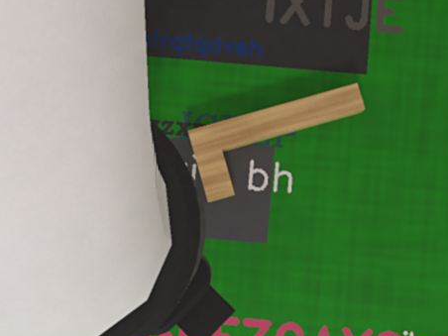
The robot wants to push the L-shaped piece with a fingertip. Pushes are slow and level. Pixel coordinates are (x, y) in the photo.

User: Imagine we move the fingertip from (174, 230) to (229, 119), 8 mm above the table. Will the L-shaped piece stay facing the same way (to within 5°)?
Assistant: No.

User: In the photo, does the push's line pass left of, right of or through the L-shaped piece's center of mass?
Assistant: Left of it

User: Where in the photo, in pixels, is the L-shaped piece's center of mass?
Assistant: (263, 132)
